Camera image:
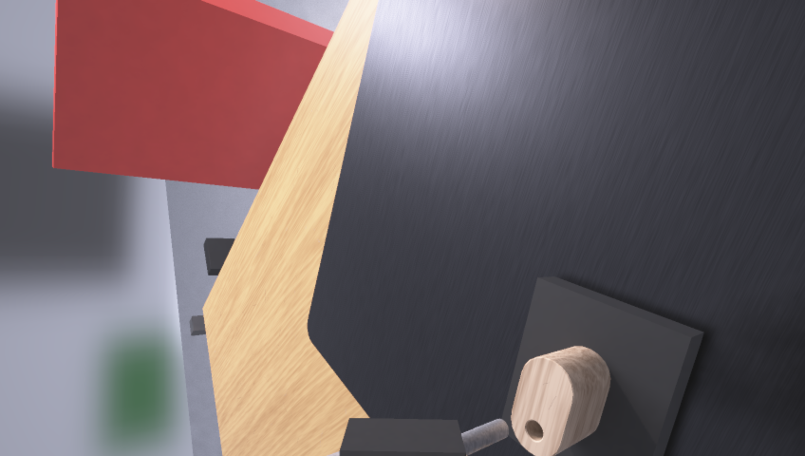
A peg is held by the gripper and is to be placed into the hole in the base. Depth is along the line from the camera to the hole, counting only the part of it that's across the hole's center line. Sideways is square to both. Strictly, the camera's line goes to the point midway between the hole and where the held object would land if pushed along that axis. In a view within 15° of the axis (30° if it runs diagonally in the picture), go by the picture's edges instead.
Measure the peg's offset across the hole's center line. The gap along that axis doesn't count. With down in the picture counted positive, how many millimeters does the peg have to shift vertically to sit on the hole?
5 mm
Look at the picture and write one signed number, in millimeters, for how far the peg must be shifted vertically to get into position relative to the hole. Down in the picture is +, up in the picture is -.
+5 mm
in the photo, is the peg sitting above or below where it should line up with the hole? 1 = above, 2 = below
1
